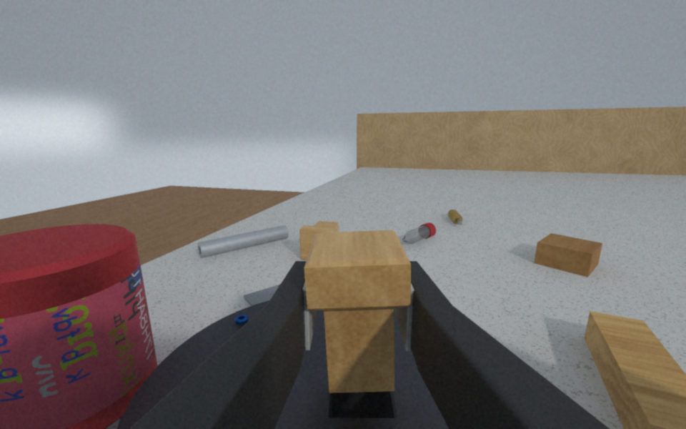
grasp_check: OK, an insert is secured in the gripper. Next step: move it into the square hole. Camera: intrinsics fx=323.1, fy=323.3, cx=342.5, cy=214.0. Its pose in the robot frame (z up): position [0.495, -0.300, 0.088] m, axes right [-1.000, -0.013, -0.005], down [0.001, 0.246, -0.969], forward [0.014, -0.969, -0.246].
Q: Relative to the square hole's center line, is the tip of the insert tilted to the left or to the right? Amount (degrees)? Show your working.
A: Tip at x=360, y=370
30 mm back along its center line: x=356, y=268
If it were straight, that would be at x=361, y=268
The difference has a component of 4.9 px to the left
At about 4.02 px/mm, that's 4.9 / 4.02 = 1.2 mm
Its rear end leans asin(1.2 / 30) = 2° that way, so its tip points to the right
Answer: right, 2 degrees
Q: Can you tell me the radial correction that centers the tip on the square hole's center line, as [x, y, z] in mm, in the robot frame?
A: [0.1, -0.3, 0.0]
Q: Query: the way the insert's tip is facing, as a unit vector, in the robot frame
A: [-0.04, 0.00, -1.00]
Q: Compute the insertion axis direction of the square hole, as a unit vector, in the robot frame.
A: [0.00, 0.00, -1.00]
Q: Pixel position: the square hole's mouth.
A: x=360, y=390
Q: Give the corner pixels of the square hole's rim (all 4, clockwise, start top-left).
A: x=331, y=368, x=386, y=368, x=394, y=416, x=328, y=415
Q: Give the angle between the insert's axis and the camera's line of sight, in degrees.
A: 50 degrees
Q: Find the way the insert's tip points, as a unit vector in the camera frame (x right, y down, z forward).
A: [0.05, 0.97, 0.25]
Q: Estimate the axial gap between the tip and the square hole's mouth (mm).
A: 6.6 mm
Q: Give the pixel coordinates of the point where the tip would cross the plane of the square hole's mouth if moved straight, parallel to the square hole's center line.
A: x=360, y=391
